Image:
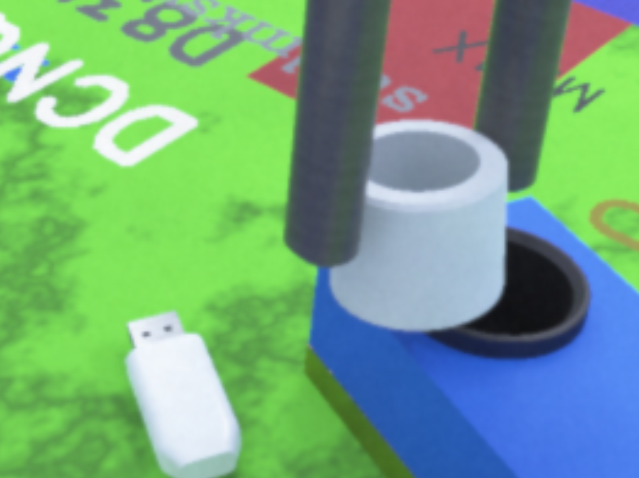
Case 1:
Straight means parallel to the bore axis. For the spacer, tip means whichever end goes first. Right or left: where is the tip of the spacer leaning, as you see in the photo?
right
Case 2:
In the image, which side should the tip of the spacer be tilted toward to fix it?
Left
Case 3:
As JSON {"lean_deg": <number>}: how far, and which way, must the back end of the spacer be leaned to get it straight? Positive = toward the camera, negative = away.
{"lean_deg": 2}
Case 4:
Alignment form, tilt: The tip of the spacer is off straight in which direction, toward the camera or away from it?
The tip is off straight by 2° toward the camera.
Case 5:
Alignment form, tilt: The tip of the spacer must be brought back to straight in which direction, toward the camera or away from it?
The tip must be brought back 2° away from the camera.
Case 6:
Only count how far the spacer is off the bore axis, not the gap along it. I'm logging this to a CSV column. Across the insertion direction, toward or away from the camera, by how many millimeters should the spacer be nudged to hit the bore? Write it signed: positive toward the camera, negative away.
-18
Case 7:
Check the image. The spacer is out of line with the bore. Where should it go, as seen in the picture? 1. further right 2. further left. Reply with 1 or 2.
1
